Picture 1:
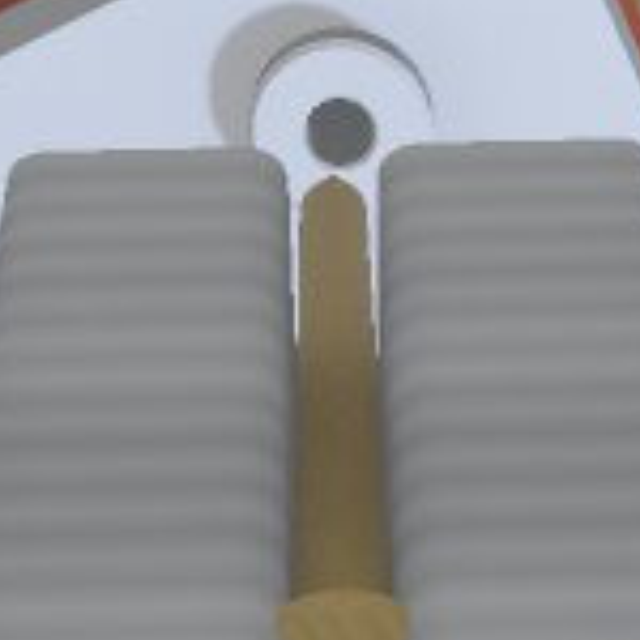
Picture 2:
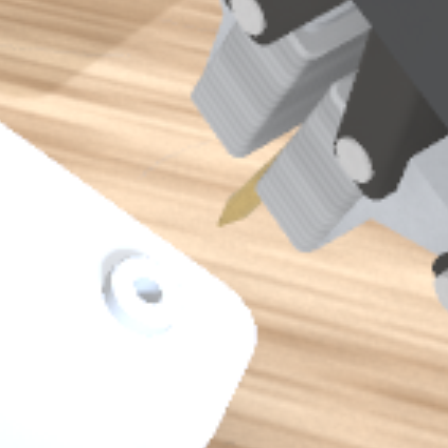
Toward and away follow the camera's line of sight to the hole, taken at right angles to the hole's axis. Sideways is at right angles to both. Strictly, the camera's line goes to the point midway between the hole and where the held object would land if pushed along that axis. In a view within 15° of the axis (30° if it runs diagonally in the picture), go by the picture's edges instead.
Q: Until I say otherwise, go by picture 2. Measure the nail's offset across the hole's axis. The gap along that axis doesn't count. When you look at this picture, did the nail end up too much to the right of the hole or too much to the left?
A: right

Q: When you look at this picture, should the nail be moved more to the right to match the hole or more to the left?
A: left

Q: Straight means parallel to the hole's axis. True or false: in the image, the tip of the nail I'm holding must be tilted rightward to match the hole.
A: True

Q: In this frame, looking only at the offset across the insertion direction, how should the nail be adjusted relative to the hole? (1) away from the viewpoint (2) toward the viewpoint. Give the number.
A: 2
